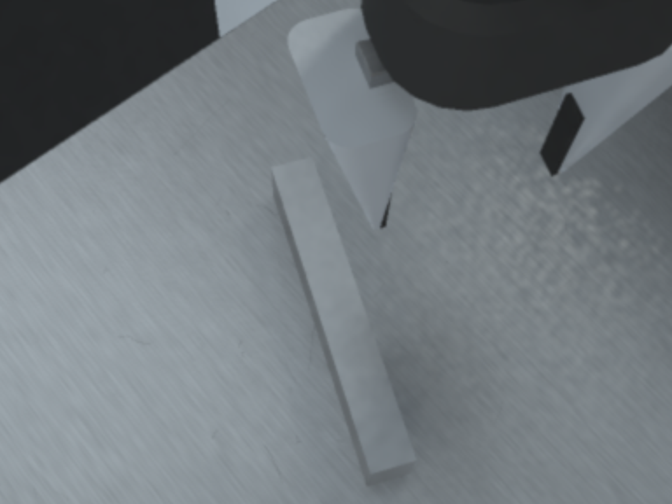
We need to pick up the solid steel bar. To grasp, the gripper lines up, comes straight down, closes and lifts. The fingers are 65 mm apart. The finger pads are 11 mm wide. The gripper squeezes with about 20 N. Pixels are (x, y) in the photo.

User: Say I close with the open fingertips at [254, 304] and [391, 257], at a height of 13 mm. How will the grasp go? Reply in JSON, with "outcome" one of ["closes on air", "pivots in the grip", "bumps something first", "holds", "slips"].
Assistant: {"outcome": "holds"}
